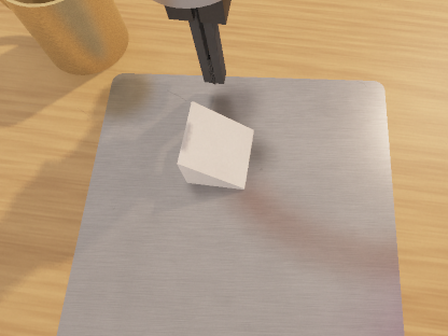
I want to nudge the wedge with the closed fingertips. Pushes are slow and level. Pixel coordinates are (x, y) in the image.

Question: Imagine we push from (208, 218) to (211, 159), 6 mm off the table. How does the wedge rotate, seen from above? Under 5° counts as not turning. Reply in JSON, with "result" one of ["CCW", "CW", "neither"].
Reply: {"result": "neither"}

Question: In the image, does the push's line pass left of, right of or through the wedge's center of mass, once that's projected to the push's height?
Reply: Through it

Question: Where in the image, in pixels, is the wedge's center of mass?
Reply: (211, 148)

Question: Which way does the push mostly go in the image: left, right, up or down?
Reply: up
